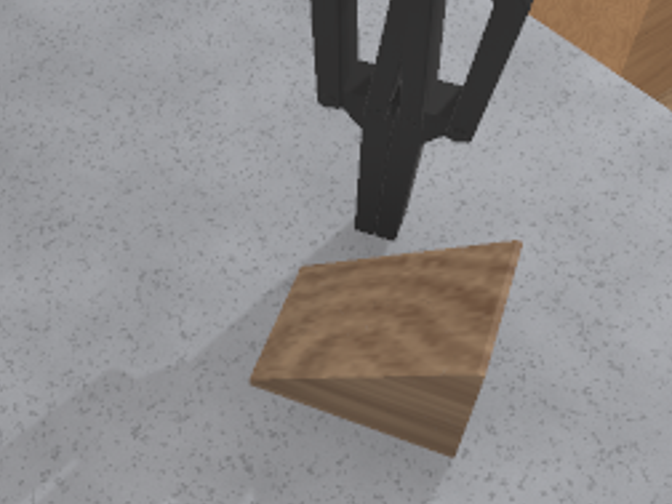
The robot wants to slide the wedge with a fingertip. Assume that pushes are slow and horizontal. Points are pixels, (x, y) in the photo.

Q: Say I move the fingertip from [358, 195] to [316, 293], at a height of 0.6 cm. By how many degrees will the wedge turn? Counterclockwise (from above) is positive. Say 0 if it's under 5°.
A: 22
